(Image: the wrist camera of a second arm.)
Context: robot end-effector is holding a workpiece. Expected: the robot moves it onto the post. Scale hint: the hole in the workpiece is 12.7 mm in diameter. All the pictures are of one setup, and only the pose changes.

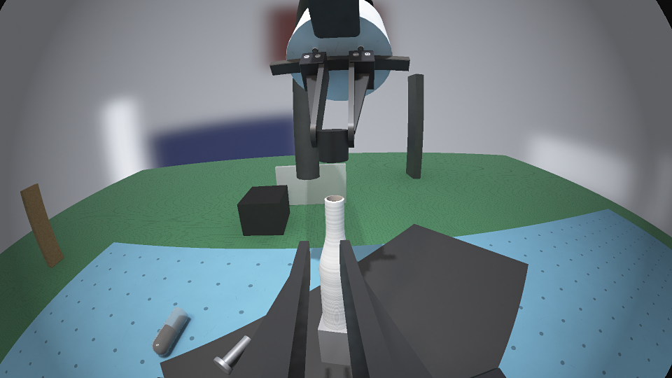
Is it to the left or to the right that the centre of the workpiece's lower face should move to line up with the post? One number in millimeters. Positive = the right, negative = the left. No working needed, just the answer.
0
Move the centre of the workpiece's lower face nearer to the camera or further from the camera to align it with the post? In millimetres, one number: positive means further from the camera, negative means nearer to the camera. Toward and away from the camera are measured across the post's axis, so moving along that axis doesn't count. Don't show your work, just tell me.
0
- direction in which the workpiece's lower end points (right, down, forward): [0.03, 0.94, 0.35]

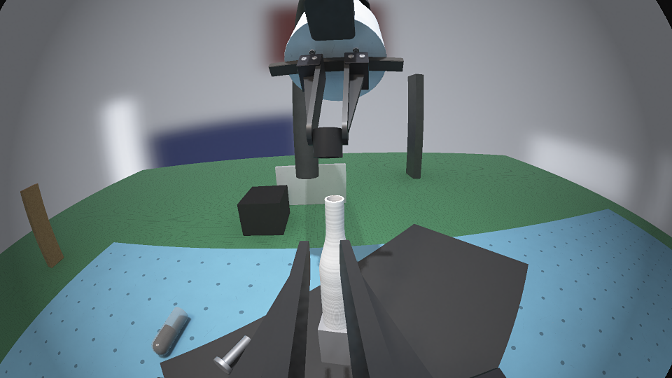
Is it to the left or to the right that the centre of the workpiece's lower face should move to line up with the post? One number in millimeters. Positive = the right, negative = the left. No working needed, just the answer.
3
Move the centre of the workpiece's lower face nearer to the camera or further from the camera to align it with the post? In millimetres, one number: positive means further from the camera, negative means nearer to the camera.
-5
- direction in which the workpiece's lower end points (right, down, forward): [0.01, 0.99, 0.12]

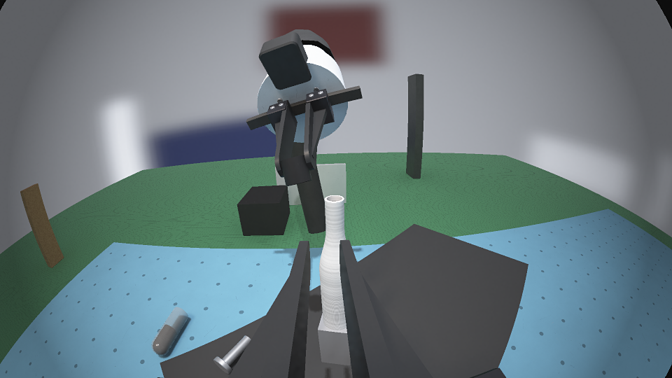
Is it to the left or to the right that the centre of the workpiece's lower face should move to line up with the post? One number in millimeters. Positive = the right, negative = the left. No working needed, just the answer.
20
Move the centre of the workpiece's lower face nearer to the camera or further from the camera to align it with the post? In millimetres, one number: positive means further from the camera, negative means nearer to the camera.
-16
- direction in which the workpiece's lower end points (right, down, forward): [0.23, 0.97, 0.11]

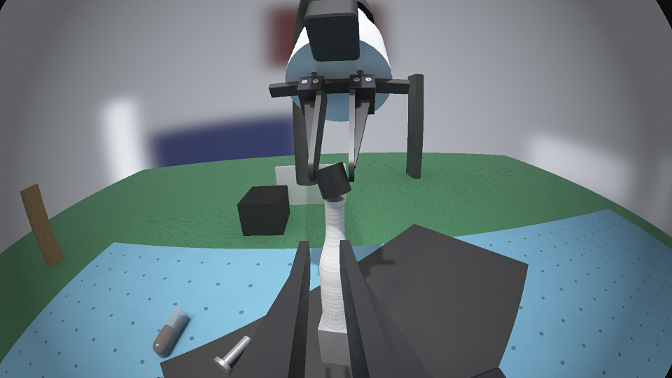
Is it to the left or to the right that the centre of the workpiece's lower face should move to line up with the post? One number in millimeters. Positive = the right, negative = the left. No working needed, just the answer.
-2
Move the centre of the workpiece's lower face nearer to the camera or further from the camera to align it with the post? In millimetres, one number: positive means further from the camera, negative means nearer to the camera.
3
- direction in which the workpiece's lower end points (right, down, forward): [0.33, 0.94, 0.14]

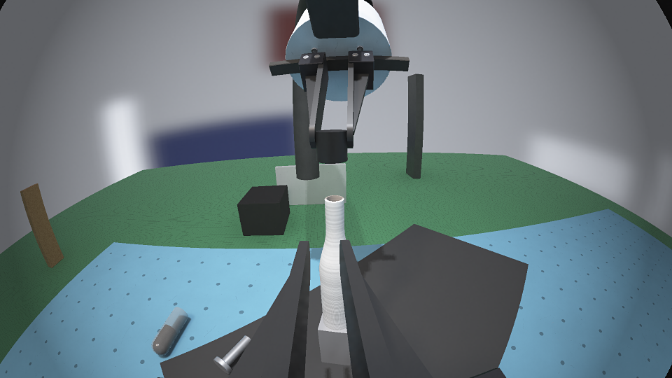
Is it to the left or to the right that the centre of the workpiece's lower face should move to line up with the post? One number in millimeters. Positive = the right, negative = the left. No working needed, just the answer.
1
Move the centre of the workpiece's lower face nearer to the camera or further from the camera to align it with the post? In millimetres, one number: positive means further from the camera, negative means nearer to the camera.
0
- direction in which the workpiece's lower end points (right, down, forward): [0.03, 0.94, 0.35]
